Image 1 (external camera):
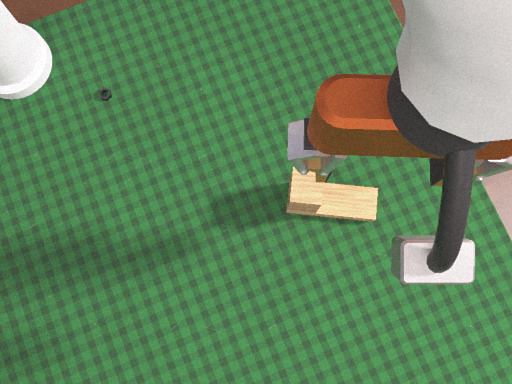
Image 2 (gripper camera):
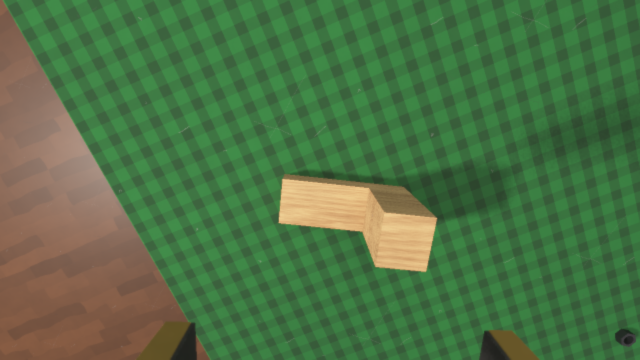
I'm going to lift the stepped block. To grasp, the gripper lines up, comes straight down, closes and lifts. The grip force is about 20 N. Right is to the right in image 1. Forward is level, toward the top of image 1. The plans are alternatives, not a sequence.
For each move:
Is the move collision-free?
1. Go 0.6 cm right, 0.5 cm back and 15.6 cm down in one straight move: No
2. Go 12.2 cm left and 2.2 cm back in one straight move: Yes
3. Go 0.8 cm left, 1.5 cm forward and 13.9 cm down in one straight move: No
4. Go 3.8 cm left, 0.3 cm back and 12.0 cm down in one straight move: Yes
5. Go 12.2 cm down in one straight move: No
